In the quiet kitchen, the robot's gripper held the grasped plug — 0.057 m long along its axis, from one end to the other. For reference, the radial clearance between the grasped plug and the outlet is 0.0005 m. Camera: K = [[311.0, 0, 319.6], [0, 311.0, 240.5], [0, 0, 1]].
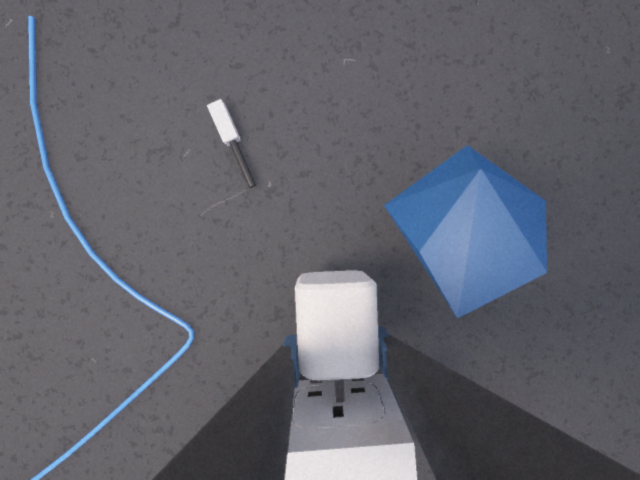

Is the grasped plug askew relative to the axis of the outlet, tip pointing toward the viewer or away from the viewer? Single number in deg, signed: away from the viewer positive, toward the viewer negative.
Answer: 0

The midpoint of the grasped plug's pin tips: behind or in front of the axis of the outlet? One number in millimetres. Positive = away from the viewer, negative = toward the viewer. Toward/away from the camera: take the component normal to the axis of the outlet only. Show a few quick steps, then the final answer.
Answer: Tip at (338, 390), outlet at (337, 402)
Gap along the axis ≈ 2.8 mm
Pushed straight in, it lands at (338, 395)
Its miss has a component of 6.7 px away from the viewer
Scale that way ≈ 1.12 px/mm
Offset = 6.7 / 1.12 = 6.0 mm
Answer: 6.0

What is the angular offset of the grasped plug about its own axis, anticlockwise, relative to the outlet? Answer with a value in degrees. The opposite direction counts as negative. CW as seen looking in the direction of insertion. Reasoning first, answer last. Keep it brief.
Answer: Across its tip, its midline runs from (309, 391) to (366, 388)
Matched to the outlet, that would run from (309, 391) to (366, 389)
So it's rolled about 2° anticlockwise
Answer: 2
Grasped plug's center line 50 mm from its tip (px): (334, 290)
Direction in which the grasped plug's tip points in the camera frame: [0.04, 1.00, 0.04]
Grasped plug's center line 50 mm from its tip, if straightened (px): (329, 290)
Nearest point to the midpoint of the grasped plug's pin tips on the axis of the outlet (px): (336, 396)
